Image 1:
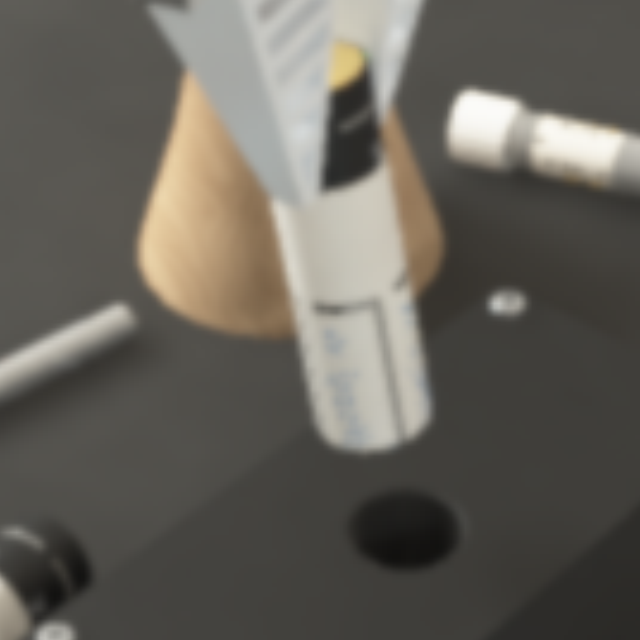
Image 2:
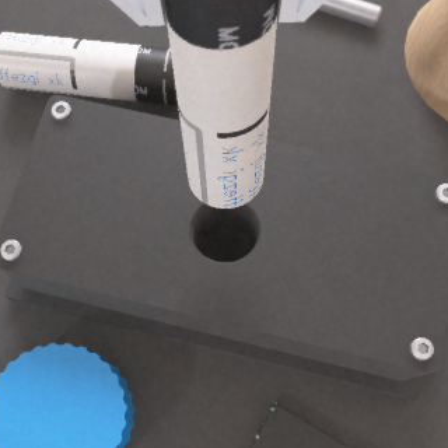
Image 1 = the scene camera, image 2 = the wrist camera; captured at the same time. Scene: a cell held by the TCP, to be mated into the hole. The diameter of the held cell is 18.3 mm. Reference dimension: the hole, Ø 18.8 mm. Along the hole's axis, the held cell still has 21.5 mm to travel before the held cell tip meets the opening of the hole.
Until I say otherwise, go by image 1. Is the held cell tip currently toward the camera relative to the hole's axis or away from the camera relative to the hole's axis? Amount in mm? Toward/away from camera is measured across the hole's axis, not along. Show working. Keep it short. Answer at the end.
Image 1: lower end at [374, 416], hole at [406, 528]
Image 2: lower end at [225, 176], hole at [225, 229]
Let g be the gap along the axis, d the offset away from image 1's camera, and s the offset to the right in image 1
s ≈ -5.0 mm
In image 1 it looks 17.8 mm out along the axis: 0.74 g + 0.67 d + 0.01 s = 17.8
In image 2 it looks 0.2 mm across the axis (right is positive): 0.89 d + 0.46 s = 0.2
Solving: g = 21.6 mm, d = 2.8 mm
=> 2.8 mm away

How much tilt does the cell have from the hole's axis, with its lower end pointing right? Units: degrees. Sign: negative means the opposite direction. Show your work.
Lower end at [374, 416]
30 mm back along its center line: [345, 262]
If it were straight, that would be at [372, 267]
The difference has a component of 26.6 px left
At about 6.42 px/mm, that's 26.6 / 6.42 = 4.1 mm
Its top leans asin(4.1 / 30) = 8° that way, so its lower end points right
=> 8

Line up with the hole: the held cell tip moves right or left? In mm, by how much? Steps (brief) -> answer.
Lower end at [374, 416], hole at [406, 528]
Gap along the axis ≈ 21.5 mm
Pushed straight in, it lands at [376, 517]
Its miss has a component of 30.3 px left
Scale that way ≈ 6.03 px/mm
Offset = 30.3 / 6.03 = 5.0 mm
=> 5.0 mm right

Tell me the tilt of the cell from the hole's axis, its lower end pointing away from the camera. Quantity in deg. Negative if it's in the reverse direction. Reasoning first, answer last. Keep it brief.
If it were straight, the cell would be seen about 50° from end-on
It's seen about 54° from end-on
Its top leans 54 - 50 = 4° away from the camera, so its lower end points toward the camera
=> -4
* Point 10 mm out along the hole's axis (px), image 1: [406, 482]
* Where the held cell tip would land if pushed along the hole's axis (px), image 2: [225, 210]

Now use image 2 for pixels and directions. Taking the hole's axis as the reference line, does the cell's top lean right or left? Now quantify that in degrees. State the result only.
1 deg left
